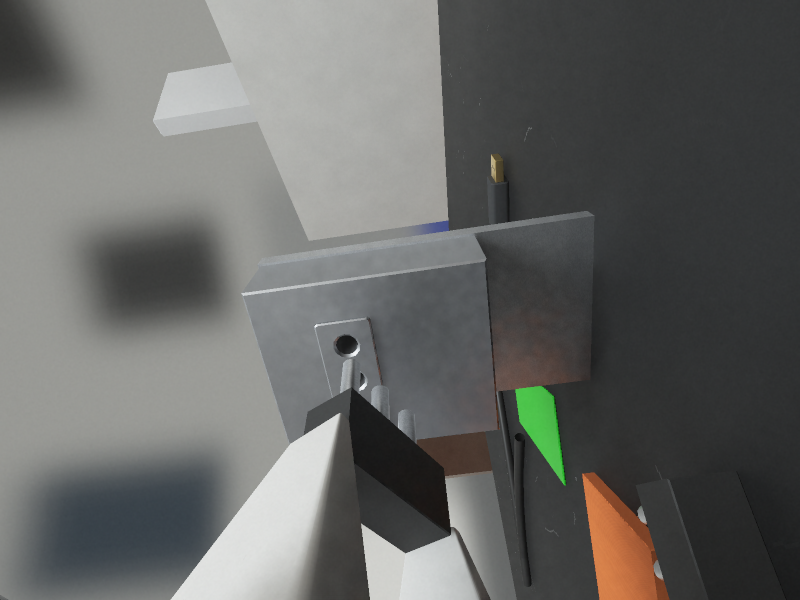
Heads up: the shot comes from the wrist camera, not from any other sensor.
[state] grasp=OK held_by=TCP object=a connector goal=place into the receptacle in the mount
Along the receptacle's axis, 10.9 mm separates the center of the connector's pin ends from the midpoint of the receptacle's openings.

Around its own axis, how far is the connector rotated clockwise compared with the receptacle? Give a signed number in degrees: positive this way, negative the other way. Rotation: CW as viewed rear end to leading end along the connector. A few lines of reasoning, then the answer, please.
Across its leading end, its midline runs from (374, 394) to (386, 387)
Matched to the receptacle, that would run from (372, 392) to (388, 390)
So it's rolled about 28° counterclockwise
Final answer: -28
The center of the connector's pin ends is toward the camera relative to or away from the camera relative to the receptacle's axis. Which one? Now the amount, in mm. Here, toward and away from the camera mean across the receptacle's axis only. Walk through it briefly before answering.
Leading end at (380, 391), receptacle at (354, 380)
Gap along the axis ≈ 10.9 mm
Pushed straight in, it lands at (381, 369)
Its miss has a component of 13.7 px toward the camera
Scale that way ≈ 2.87 px/mm
Offset = 13.7 / 2.87 = 4.8 mm
Final answer: 4.8 mm toward
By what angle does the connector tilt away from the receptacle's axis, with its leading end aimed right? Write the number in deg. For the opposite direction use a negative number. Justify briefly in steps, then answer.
Leading end at (380, 391)
30 mm back along its center line: (379, 491)
If it were straight, that would be at (376, 474)
The difference has a component of 4.4 px right
At about 4.61 px/mm, that's 4.4 / 4.61 = 1.0 mm
Its rear end leans asin(1.0 / 30) = 2° that way, so its leading end points left
Final answer: -2
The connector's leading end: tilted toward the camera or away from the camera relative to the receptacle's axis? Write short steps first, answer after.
If it were straight, the connector would be seen about 36° from end-on
It's seen about 46° from end-on
Its rear end leans 46 - 36 = 10° away from the camera, so its leading end points toward the camera
Final answer: toward
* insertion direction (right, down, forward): [-0.01, -0.42, 0.91]
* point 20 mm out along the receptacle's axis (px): (348, 425)
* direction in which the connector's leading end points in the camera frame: [-0.02, -0.58, 0.82]
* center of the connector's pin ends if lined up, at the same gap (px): (351, 403)
